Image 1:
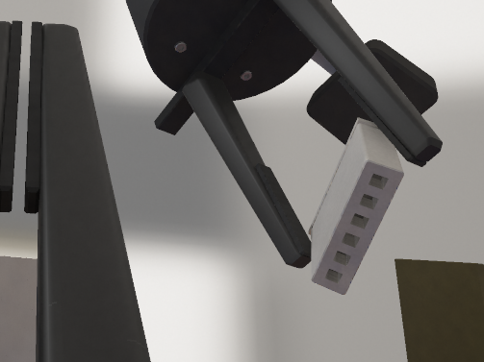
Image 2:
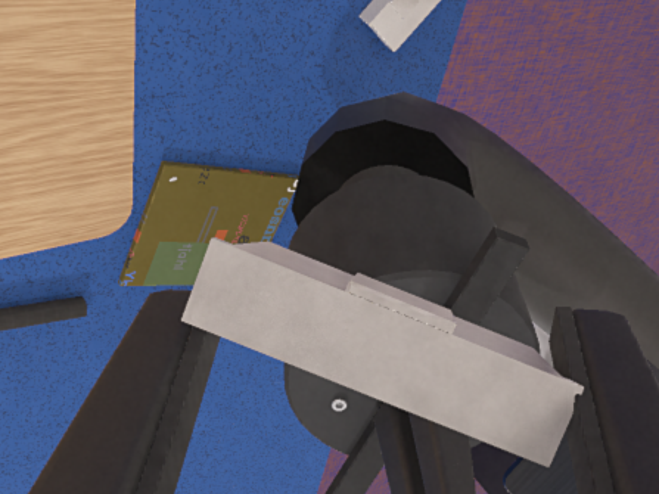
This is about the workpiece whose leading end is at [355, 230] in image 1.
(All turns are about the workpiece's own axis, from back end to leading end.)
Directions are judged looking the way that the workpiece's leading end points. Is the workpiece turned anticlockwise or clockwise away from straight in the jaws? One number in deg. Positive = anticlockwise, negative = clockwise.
-19
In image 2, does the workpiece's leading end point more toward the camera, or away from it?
away
